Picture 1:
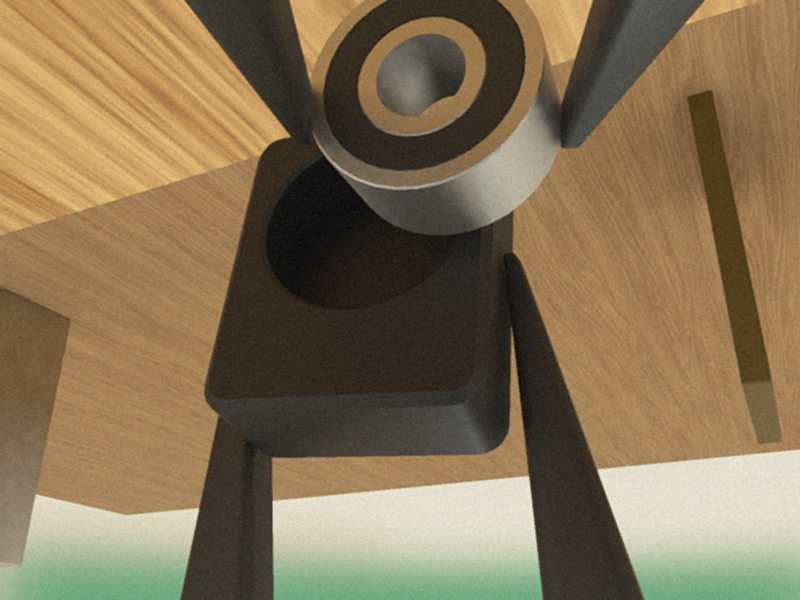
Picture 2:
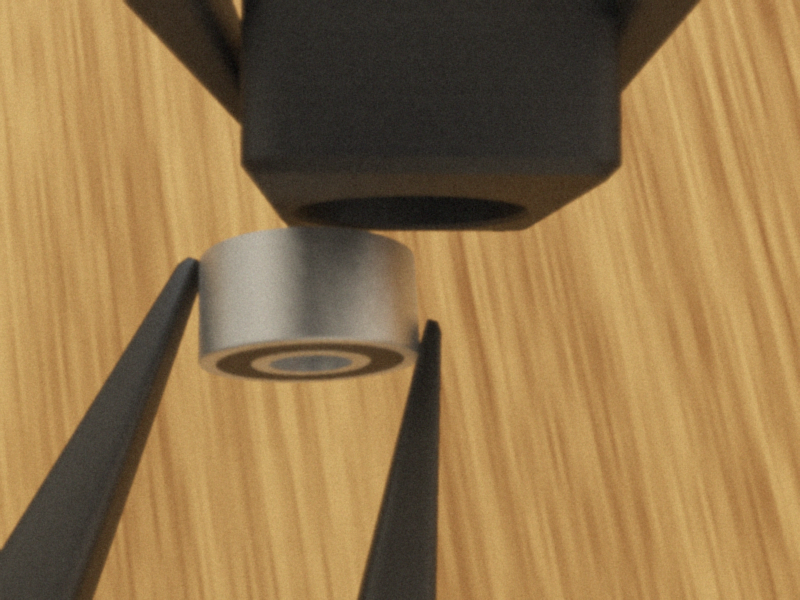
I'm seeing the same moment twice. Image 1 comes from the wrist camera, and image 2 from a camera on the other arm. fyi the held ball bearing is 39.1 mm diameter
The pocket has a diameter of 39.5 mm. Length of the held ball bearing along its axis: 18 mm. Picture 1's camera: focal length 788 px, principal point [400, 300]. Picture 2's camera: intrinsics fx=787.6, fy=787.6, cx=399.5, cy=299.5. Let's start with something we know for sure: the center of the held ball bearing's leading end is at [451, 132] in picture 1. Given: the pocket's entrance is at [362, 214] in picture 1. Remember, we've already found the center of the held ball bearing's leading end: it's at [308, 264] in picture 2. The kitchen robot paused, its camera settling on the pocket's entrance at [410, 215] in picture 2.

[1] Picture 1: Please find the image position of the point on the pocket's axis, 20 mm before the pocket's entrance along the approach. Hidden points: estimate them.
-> [324, 140]

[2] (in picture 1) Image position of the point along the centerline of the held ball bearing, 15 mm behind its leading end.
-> [426, 86]

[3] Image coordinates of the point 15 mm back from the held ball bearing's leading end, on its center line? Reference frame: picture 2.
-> [310, 344]

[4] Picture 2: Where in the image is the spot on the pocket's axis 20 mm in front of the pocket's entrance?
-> [411, 331]

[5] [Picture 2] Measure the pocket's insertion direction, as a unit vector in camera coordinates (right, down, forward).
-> [0.00, -1.00, 0.04]

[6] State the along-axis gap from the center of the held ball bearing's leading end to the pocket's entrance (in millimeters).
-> 8 mm

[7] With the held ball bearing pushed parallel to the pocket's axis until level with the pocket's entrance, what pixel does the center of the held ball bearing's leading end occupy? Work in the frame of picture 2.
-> [308, 222]

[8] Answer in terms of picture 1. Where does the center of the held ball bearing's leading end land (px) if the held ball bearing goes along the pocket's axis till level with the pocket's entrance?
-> [461, 161]

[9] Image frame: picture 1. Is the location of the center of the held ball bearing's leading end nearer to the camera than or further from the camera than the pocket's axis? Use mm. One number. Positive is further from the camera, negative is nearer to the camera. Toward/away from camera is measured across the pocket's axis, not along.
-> 2

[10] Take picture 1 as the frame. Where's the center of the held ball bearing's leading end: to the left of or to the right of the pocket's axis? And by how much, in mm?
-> Right, 21 mm

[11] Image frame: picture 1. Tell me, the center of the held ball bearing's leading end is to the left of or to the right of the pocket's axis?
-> Right

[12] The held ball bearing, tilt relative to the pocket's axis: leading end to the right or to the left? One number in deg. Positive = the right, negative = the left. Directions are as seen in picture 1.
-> 7.2

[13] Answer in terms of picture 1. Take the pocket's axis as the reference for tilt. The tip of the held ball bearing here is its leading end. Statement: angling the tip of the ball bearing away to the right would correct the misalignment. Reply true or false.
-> false

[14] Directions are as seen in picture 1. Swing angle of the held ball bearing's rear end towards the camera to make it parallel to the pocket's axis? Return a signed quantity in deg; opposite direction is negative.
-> -11.9

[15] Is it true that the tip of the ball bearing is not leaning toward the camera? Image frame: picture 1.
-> Yes
